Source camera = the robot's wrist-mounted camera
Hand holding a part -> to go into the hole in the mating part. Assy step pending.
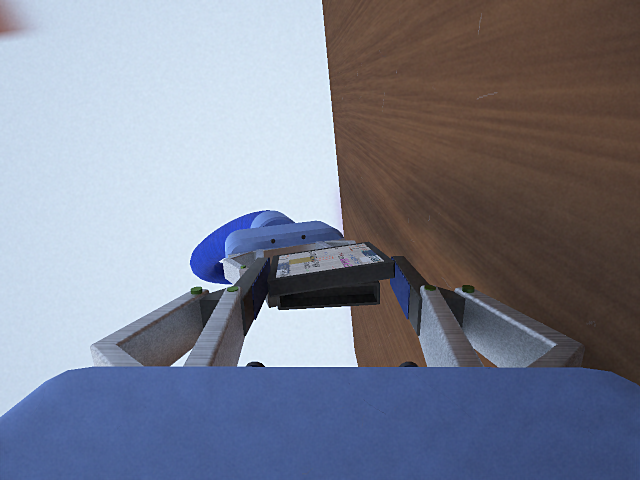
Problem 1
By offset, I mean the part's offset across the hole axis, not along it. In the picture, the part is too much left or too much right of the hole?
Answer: Too much left

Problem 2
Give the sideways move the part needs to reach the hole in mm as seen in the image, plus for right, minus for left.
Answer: +3 mm

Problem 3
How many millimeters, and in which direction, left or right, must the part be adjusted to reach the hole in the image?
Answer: 3 mm, right

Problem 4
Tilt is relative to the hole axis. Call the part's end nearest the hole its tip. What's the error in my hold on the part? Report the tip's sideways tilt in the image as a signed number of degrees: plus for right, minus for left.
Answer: -5°

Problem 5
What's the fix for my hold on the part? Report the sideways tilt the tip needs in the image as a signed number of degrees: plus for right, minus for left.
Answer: 5°

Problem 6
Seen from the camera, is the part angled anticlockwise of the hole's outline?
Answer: Yes

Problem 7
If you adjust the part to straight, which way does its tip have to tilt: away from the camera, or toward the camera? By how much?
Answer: Toward the camera, 3 degrees

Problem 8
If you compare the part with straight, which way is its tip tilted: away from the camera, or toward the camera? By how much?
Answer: Away from the camera, 3 degrees

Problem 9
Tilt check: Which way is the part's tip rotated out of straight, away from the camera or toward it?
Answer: The tip is rotated 3° away from the camera.

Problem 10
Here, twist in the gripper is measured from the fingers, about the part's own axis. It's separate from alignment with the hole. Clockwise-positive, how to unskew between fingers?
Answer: +7°

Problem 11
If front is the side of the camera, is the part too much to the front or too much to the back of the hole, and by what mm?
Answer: Too much to the front, 34 mm.

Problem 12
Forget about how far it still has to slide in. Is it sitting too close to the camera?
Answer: Yes

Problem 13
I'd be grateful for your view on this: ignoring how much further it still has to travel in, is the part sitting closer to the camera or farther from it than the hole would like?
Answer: closer
